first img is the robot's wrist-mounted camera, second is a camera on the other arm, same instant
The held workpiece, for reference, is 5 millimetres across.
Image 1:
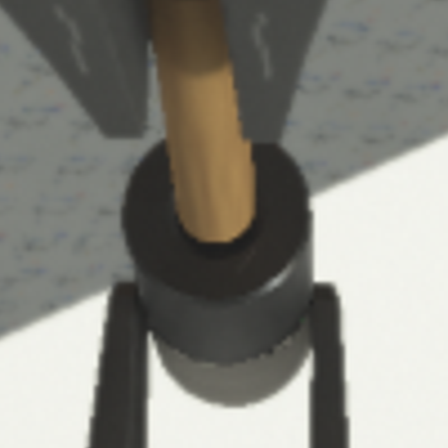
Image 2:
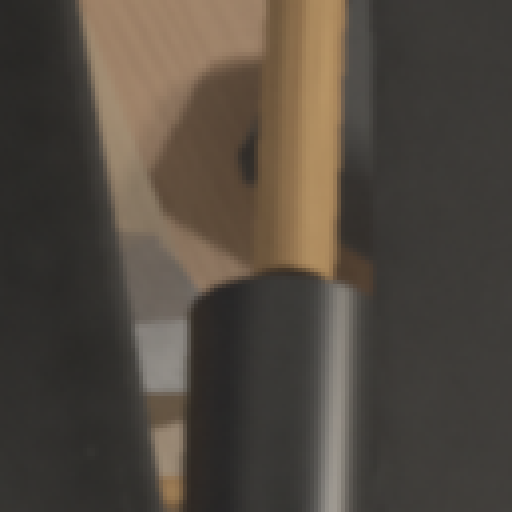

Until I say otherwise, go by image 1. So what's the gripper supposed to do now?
It's lined up and straight, so push it straight in.
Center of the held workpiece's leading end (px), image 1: (215, 205)
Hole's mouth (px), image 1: (216, 212)
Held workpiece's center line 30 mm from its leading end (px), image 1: (201, 63)
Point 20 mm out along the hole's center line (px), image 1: (204, 125)
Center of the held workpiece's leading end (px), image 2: (292, 285)
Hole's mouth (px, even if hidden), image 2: (291, 317)
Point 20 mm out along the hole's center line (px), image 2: (301, 18)
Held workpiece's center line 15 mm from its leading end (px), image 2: (302, 60)
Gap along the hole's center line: 2.0 mm
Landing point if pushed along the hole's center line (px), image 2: (291, 316)
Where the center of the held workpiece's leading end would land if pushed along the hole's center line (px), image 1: (216, 213)
